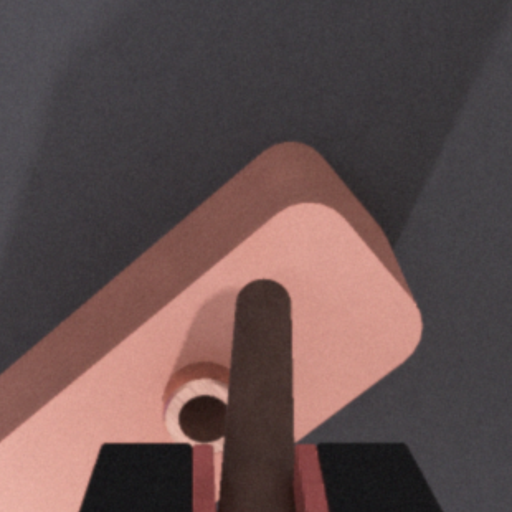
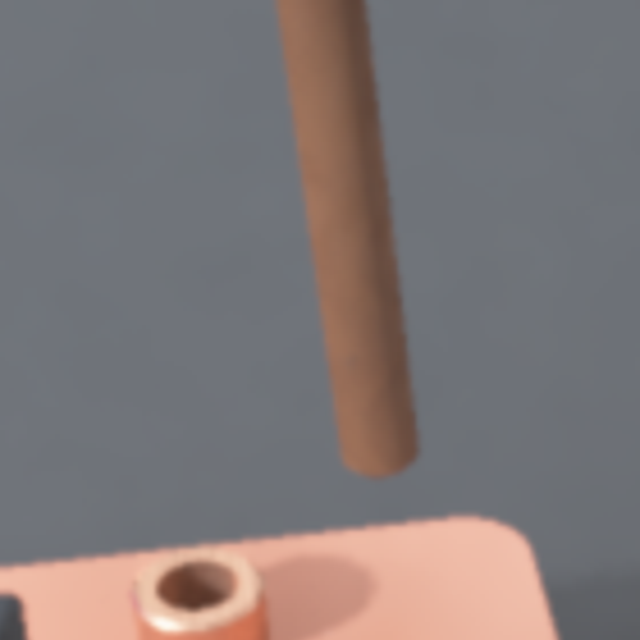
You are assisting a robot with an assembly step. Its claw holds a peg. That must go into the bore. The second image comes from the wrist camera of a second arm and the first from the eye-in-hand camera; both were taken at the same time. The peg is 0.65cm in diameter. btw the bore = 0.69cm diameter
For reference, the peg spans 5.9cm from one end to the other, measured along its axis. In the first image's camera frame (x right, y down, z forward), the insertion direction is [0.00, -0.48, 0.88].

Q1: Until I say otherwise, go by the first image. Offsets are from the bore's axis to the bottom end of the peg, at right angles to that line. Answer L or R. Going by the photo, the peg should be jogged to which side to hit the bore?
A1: L
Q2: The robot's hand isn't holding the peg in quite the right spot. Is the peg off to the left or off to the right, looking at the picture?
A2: It's off to the right.
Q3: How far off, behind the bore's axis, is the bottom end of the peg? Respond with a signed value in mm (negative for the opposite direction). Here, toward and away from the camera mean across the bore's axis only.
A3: -17
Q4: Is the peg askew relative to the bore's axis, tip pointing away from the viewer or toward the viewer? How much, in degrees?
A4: 0.5° away
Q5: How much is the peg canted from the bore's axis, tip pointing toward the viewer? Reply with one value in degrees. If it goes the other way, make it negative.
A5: -0.5
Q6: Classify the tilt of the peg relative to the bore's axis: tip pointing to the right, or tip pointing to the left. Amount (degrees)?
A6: 3.8° right
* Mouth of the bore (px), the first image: (205, 419)
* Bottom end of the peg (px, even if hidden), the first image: (263, 303)
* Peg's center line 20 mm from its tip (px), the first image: (261, 372)
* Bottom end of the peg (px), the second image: (381, 460)
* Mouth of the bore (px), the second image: (197, 585)
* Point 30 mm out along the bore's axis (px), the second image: (152, 260)
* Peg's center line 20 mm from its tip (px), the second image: (353, 245)
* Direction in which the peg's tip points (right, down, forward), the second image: [0.05, 0.77, 0.63]
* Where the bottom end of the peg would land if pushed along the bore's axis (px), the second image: (384, 503)
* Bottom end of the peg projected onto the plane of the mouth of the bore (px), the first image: (261, 290)
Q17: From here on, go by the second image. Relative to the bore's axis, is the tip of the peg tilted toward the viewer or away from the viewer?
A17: Toward
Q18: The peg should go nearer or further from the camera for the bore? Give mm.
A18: Nearer, 9 mm.
